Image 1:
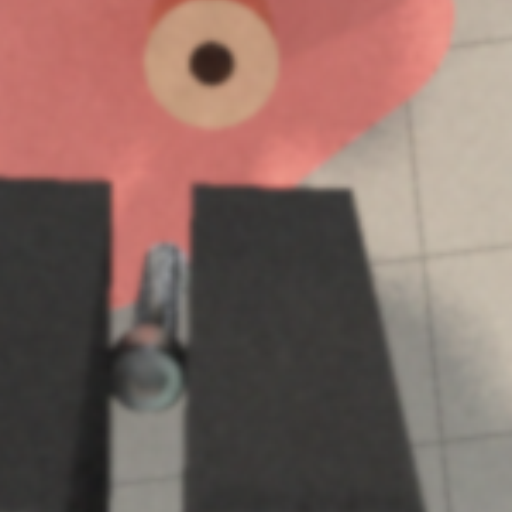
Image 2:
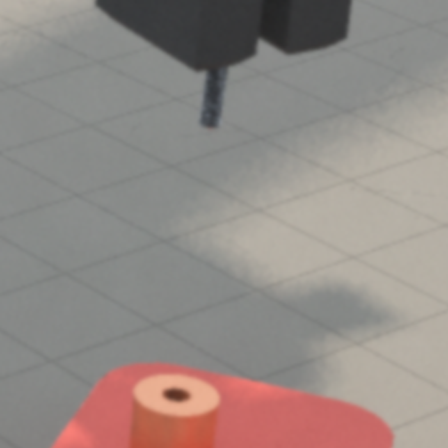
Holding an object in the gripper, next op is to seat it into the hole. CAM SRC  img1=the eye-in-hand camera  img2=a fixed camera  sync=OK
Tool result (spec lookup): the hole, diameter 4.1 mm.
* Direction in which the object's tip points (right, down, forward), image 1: [-0.01, -0.42, 0.91]
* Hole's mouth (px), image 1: [211, 63]
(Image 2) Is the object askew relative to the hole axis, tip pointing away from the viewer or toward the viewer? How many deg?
1 degree toward
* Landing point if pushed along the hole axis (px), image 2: [183, 380]
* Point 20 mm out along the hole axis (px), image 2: [189, 269]
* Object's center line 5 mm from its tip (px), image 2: [214, 91]
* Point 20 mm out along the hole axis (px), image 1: [212, 131]
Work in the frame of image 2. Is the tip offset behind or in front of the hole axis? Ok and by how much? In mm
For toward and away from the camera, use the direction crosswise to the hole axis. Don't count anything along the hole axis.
4.5 mm behind
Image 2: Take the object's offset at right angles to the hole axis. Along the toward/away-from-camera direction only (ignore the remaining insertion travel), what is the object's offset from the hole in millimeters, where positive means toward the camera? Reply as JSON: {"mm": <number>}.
{"mm": -4.5}
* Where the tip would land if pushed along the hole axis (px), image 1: [174, 97]
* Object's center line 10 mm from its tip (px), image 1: [156, 317]
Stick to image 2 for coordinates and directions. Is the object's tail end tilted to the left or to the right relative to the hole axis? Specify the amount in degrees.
2 degrees right
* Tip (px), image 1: [165, 261]
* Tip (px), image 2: [209, 125]
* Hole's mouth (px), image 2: [176, 394]
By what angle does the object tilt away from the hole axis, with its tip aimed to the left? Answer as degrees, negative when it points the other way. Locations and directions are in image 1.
-2
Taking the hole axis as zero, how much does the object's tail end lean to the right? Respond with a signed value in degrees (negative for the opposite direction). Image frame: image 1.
-2
